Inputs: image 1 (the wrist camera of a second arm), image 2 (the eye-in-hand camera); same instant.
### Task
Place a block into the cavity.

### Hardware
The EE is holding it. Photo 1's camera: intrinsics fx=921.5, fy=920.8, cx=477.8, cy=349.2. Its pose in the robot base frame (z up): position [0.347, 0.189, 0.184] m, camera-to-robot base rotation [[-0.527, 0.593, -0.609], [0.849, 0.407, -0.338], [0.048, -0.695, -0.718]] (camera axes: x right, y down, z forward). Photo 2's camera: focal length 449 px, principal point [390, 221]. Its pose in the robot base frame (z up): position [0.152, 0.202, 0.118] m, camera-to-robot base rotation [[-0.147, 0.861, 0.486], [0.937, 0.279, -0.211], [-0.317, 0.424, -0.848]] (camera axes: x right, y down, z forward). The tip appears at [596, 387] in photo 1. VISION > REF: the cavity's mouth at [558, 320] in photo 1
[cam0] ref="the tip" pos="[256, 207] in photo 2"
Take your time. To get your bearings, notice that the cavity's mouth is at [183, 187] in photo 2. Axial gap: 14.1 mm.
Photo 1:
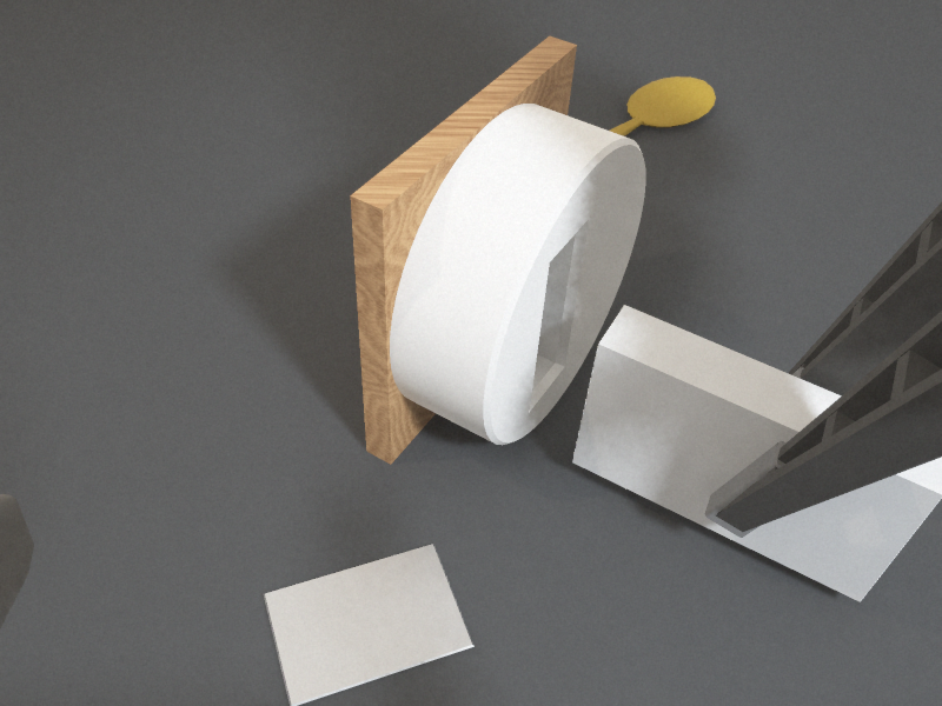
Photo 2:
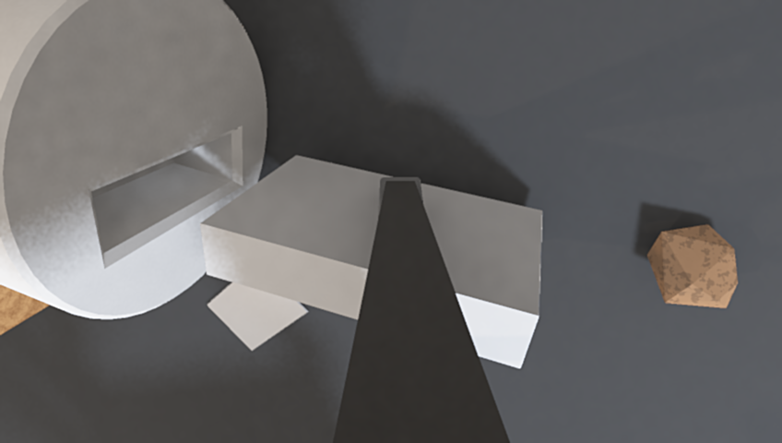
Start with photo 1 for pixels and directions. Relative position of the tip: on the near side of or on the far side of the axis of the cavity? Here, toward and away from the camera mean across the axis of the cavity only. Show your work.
Photo 1: tip at [596, 387], cavity at [558, 320]
Photo 2: tip at [256, 207], cavity at [183, 187]
Let g be the gap along the axis, d the offset away from photo 1's camera, and s the offset downward in photo 1
s ≈ 10.4 mm
In photo 1 it looks 14.3 mm out along the axis: 0.96 g + 0.28 d - 0.01 s = 14.3
In photo 2 it looks -0.7 mm across the axis (down is positive): -0.97 d + 0.23 s = -0.7
Solving: g = 14.1 mm, d = 3.2 mm
=> far side
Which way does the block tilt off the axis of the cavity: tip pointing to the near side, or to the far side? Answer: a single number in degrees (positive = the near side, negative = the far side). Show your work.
If it were straight, the block would be seen about 78° from end-on
It's seen about 80° from end-on
Its back end leans 80 - 78 = 2° to the far side, so its tip points to the near side
=> 2
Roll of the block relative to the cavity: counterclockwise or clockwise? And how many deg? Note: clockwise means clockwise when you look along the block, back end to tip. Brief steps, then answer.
Across its tip, its midline runs from [583, 407] to [608, 368]
Matched to the cavity, that would run from [584, 406] to [608, 369]
So it's rolled about 2° counterclockwise
=> counterclockwise, 2°
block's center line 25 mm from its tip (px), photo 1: [699, 434]
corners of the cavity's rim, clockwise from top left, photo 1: [584, 229], [562, 366], [534, 402], [553, 264]
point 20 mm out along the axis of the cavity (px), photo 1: [637, 355]
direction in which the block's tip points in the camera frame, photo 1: [-0.87, -0.40, 0.30]
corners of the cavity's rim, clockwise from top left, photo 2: [99, 194], [237, 134], [238, 182], [111, 256]
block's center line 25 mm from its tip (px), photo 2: [346, 230]
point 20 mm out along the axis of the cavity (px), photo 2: [255, 209]
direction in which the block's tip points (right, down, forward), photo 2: [-0.95, -0.23, 0.21]
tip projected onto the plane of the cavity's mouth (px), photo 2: [210, 192]
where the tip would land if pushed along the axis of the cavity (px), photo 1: [542, 362]
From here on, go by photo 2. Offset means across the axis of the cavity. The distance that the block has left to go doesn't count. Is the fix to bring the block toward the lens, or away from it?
Toward the lens, 10.8 mm.
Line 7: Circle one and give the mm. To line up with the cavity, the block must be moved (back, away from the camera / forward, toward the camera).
Forward, toward the camera, 10.8 mm
